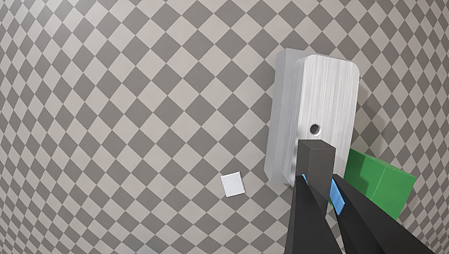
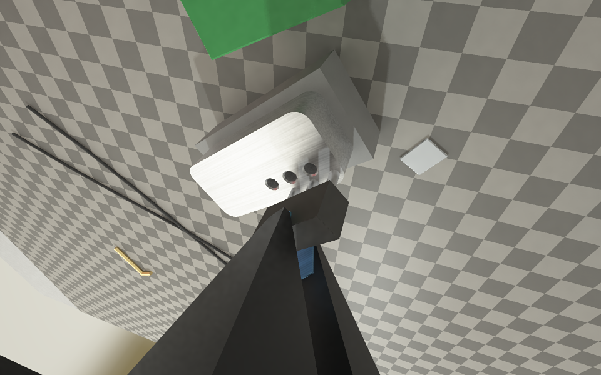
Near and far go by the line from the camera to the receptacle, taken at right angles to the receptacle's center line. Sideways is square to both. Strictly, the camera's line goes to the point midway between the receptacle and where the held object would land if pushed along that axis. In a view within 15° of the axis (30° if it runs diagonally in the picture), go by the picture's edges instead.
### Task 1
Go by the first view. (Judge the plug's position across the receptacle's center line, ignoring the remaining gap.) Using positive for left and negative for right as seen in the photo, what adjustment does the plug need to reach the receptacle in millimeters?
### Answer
-8.0 mm
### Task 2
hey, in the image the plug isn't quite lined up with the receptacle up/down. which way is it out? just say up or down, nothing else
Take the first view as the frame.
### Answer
down
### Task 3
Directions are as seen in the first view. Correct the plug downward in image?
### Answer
No
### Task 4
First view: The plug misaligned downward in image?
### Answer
Yes
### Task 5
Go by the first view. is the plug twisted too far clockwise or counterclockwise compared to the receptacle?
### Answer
counterclockwise
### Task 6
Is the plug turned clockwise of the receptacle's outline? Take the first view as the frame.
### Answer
No.
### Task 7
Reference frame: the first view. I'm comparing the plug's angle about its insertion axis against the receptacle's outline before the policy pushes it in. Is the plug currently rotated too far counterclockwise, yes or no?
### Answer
Yes.
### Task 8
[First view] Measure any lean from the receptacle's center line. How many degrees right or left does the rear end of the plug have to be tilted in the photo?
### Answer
2° right.
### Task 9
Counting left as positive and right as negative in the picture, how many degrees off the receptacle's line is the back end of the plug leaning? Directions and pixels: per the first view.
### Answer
2°
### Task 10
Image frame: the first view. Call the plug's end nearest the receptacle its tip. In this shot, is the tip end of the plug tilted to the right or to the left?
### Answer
It's tilted to the right.
